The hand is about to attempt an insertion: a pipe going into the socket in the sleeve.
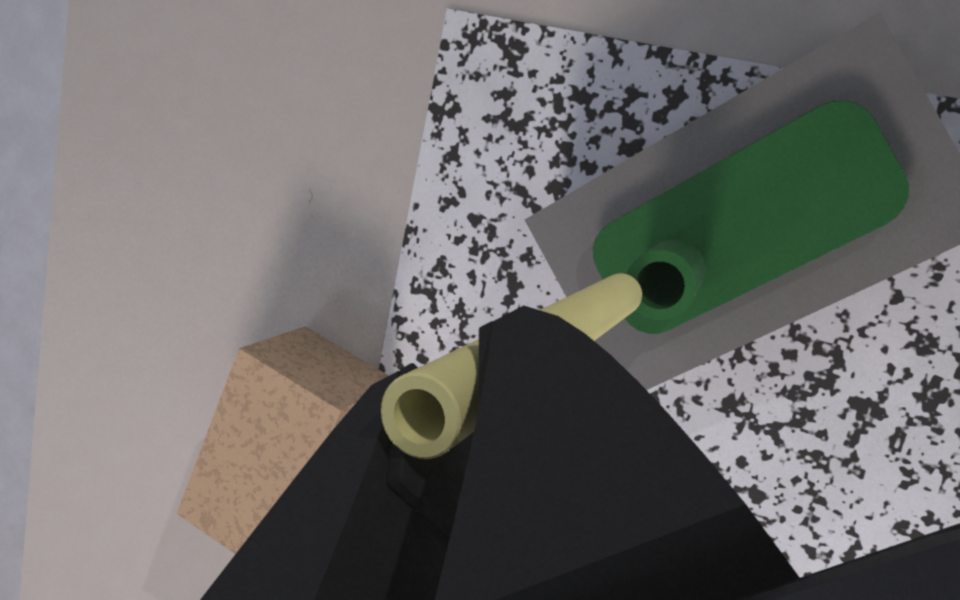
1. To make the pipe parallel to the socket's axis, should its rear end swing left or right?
Right
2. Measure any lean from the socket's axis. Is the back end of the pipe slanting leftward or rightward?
It slants leftward.
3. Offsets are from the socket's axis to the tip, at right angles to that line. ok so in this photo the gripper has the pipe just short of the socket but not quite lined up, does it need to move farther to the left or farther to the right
farther to the right
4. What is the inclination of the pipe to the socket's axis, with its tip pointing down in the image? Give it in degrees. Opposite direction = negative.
1
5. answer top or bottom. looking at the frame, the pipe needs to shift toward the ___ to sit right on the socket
top
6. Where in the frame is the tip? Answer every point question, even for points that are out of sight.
(620, 294)
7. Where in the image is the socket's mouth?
(659, 285)
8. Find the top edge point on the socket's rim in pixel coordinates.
(660, 261)
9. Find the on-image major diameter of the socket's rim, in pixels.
49 px
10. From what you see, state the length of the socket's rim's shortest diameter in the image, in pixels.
48 px
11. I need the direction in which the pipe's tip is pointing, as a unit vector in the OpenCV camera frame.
[0.37, -0.13, 0.92]
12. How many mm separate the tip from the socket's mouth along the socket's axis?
Can't tell exactly when looking along the axis: roughly 0 to 12 mm. A look from the side would settle it.
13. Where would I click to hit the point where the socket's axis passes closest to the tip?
(658, 286)
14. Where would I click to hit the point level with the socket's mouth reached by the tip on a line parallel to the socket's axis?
(622, 293)
